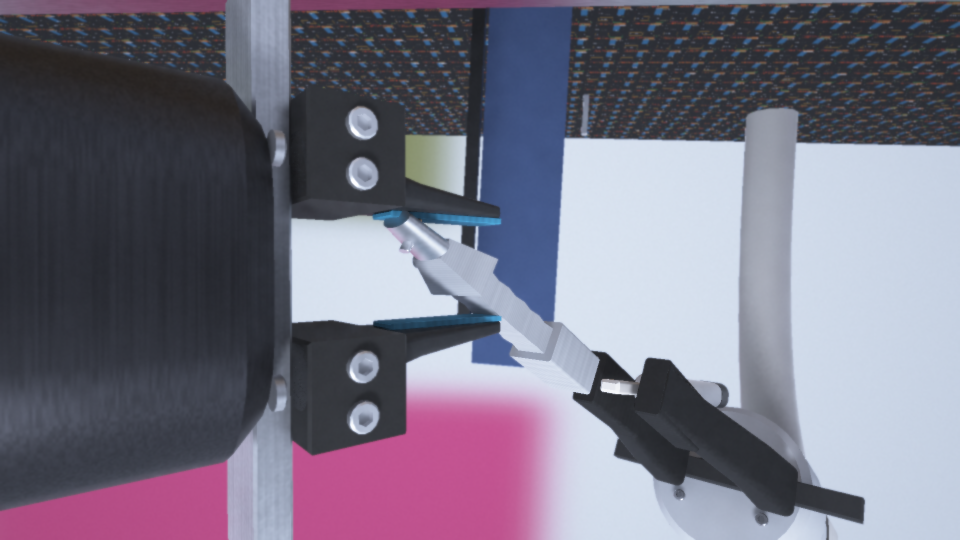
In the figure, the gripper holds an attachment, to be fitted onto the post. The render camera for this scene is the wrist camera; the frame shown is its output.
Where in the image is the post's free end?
x=608, y=386
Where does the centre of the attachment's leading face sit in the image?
x=574, y=373
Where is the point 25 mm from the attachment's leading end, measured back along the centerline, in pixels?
x=527, y=332
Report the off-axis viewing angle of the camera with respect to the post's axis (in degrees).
28
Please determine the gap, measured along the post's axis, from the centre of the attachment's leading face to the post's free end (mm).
15.0
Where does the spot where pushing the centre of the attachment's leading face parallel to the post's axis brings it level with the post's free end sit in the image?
x=601, y=376
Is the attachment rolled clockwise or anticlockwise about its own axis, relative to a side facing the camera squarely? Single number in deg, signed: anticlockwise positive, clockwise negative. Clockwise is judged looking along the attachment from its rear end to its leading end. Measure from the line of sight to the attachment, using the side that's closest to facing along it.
27
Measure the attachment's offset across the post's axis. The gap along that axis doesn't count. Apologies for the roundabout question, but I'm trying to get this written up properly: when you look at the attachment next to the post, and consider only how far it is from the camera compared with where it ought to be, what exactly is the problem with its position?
It's too far from the camera
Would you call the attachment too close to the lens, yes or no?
No
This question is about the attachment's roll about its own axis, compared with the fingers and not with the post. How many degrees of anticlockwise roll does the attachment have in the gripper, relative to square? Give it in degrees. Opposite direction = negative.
0
